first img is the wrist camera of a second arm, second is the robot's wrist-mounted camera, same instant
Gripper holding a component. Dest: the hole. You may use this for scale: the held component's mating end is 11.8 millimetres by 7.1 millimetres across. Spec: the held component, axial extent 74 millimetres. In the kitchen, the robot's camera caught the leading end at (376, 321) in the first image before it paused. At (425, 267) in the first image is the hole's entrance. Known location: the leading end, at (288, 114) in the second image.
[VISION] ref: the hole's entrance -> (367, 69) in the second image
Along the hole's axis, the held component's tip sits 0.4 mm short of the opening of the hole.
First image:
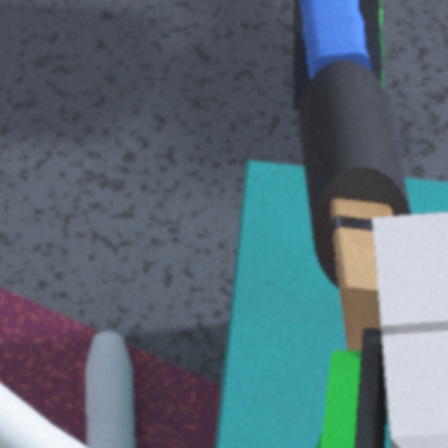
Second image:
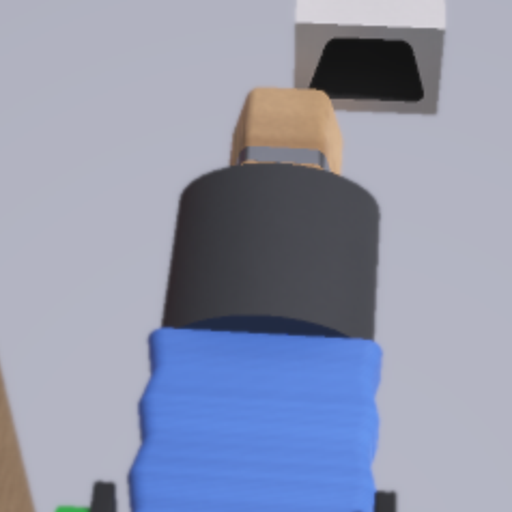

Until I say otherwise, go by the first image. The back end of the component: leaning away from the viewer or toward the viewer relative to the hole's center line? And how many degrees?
away, 1°

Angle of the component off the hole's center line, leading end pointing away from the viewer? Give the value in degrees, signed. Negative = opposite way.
-1

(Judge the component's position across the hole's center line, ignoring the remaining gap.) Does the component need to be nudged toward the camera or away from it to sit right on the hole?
Toward it

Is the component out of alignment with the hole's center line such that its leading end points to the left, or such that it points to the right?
right

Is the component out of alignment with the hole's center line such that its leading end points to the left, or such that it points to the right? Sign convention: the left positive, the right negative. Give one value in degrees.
-3
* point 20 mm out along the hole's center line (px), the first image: (411, 150)
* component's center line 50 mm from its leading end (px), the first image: (336, 62)
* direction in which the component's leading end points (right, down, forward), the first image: [0.15, 0.74, -0.66]
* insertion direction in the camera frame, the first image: [0.10, 0.76, -0.65]
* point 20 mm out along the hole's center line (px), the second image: (364, 192)
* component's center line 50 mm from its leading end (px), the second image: (253, 476)
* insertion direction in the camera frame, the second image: [0.04, -0.77, 0.64]
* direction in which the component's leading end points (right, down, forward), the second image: [0.06, -0.80, 0.60]
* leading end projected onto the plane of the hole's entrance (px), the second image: (288, 111)
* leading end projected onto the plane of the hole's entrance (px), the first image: (376, 324)
